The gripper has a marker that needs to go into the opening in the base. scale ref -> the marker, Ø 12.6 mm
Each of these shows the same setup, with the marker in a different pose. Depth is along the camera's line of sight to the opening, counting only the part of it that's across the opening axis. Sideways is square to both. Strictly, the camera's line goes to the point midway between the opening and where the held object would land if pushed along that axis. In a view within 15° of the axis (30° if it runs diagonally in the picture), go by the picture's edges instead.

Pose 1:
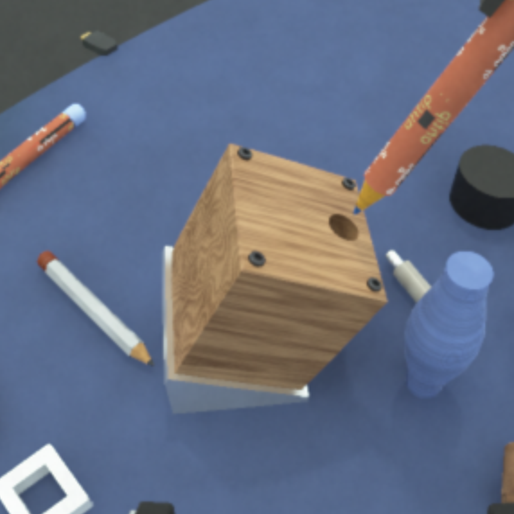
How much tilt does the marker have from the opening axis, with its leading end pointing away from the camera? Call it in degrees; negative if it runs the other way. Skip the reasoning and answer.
0

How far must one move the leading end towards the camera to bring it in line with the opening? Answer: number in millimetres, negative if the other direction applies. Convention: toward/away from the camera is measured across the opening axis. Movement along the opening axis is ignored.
0.0

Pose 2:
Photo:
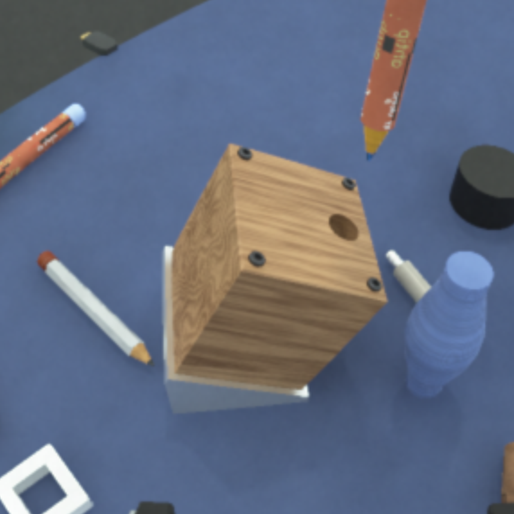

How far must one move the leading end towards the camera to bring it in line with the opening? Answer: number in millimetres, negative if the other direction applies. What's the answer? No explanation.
12.9

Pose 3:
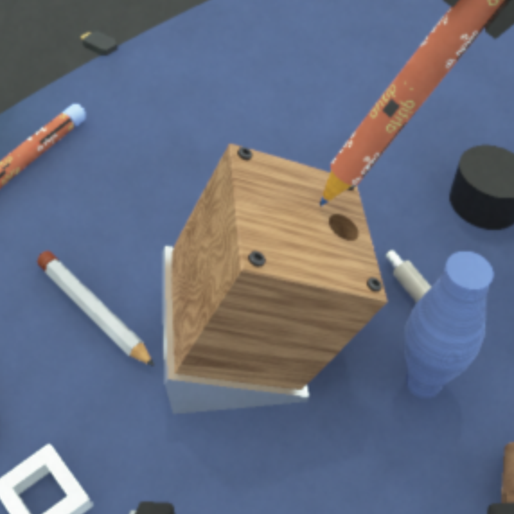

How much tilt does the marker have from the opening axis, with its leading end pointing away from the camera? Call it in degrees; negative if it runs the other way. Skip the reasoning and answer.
-4

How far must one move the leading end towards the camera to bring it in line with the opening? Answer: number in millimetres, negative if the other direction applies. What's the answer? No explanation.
0.5

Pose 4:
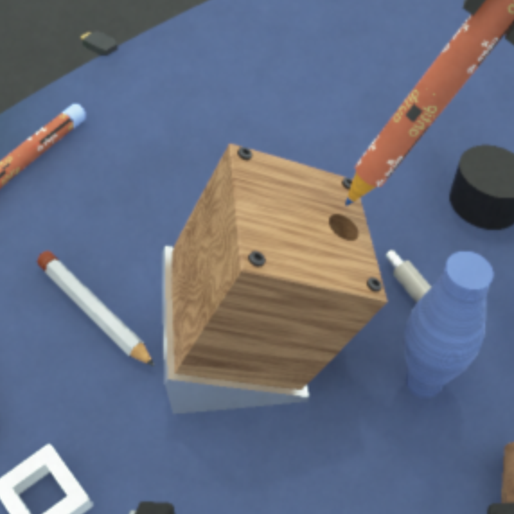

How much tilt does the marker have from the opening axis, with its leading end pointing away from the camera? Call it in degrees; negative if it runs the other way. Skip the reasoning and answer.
-1

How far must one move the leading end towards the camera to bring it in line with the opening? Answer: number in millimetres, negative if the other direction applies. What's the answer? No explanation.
8.5

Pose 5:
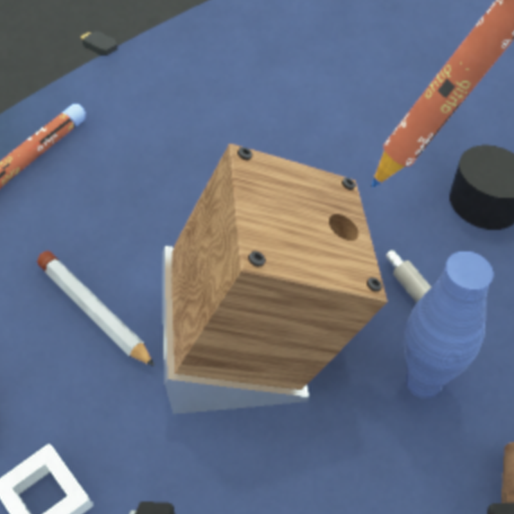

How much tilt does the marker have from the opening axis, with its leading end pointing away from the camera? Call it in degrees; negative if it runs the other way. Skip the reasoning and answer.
-2

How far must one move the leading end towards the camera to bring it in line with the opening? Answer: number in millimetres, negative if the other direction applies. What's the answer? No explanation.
9.5

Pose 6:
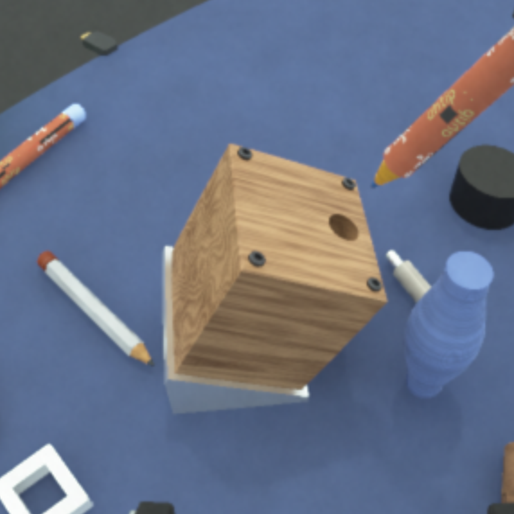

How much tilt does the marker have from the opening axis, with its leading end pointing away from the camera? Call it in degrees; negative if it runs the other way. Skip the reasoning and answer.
12

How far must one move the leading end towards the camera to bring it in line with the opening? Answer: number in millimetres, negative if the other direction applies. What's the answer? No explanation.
5.2

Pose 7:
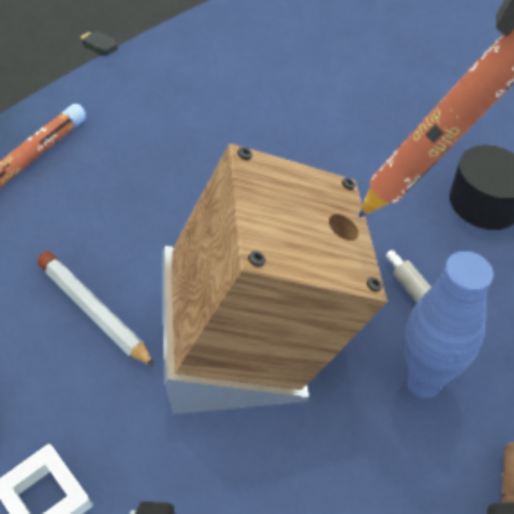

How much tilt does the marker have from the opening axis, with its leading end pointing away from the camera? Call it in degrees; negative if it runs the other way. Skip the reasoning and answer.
6

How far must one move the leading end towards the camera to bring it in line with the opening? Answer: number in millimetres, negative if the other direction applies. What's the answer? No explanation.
-1.9

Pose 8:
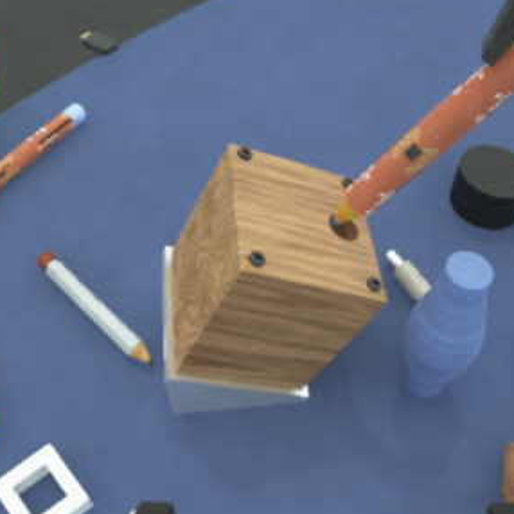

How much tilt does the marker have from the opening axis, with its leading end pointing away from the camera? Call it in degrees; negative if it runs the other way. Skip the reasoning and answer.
4

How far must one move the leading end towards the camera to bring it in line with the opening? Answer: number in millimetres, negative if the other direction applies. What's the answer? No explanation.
-4.1
